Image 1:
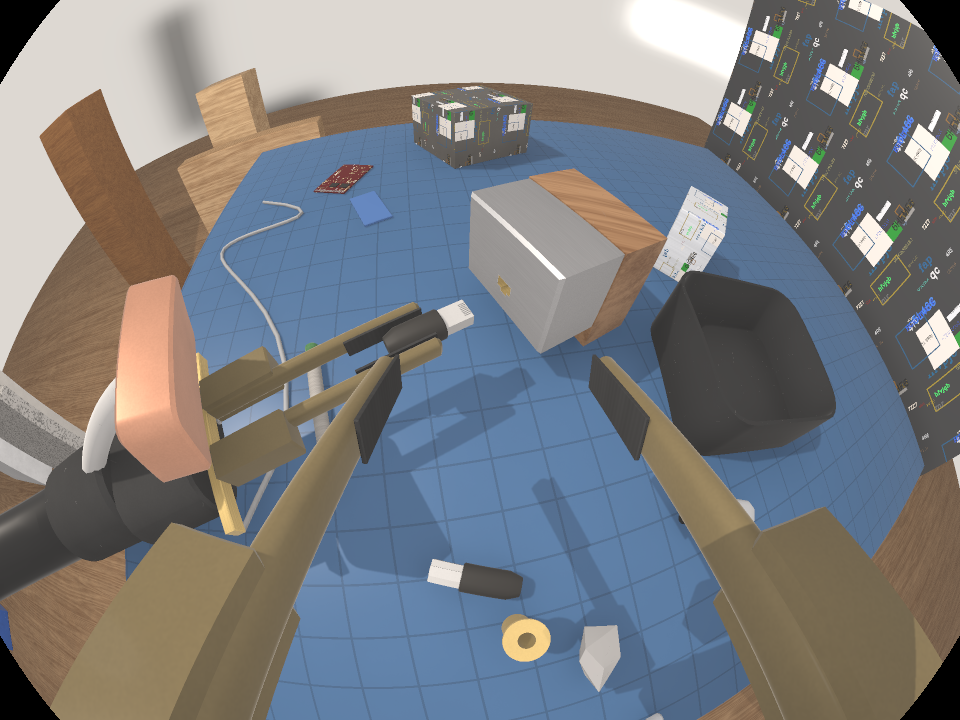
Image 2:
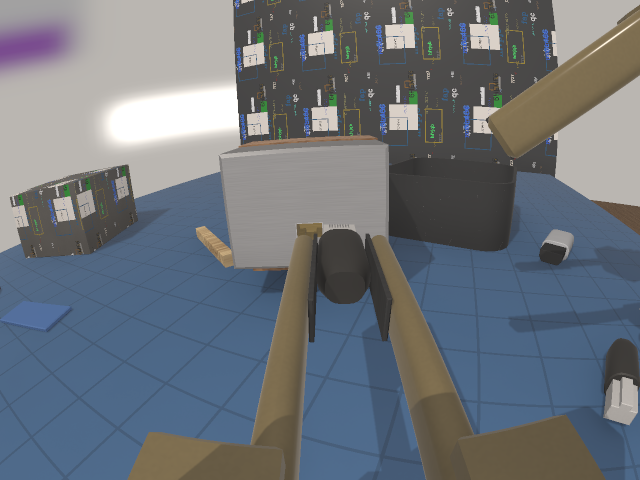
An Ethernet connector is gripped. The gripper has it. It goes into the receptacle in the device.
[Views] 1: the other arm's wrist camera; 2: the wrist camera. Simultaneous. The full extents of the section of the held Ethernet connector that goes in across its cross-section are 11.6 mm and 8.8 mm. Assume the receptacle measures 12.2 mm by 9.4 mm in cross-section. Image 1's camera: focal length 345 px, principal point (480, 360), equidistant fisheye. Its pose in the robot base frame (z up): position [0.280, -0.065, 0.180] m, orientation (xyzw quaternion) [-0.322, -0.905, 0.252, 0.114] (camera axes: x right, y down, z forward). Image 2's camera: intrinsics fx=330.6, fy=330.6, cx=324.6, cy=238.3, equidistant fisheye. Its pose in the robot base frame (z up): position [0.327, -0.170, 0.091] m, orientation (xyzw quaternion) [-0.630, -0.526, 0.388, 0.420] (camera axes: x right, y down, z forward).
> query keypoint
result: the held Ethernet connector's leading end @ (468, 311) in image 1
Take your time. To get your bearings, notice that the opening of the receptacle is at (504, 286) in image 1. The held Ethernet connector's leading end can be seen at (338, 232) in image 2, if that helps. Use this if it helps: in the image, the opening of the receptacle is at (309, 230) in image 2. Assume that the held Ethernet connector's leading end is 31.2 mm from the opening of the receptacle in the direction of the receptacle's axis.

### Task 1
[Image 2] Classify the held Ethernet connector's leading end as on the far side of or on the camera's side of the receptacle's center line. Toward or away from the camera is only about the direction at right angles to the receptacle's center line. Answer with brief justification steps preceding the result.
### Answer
Image 2: tip at (338, 232), receptacle at (309, 230)
Image 1: tip at (468, 311), receptacle at (504, 286)
Let g be the gap along the axis, d the offset away from image 2's camera, and s the offset to the right in image 2
s ≈ 12.3 mm
In image 2 it looks -1.0 mm out along the axis: 0.33 g + 0.94 d - 0.11 s = -1.0
In image 1 it looks 21.0 mm out along the axis: 0.89 g + 0.38 d - 0.24 s = 21.0
Solving: g = 31.5 mm, d = -10.7 mm
Answer: Camera's side

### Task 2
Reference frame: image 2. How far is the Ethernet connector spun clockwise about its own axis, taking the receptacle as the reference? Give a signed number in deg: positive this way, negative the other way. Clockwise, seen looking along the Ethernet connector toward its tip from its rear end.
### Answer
+3
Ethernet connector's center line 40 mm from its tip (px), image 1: (393, 345)
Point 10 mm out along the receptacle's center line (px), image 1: (489, 292)
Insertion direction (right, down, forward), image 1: [0.85, -0.42, 0.31]
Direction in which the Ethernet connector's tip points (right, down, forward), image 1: [0.85, -0.43, 0.30]
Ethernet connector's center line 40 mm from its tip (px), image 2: (344, 282)
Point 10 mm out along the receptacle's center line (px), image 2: (308, 237)
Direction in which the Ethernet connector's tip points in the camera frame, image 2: [0.00, -0.35, 0.94]
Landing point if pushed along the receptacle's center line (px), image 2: (336, 210)
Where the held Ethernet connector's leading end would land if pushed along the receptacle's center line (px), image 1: (519, 289)

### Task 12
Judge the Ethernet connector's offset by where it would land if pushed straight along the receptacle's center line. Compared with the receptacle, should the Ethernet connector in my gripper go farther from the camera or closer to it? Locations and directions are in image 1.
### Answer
It should go farther from the camera.
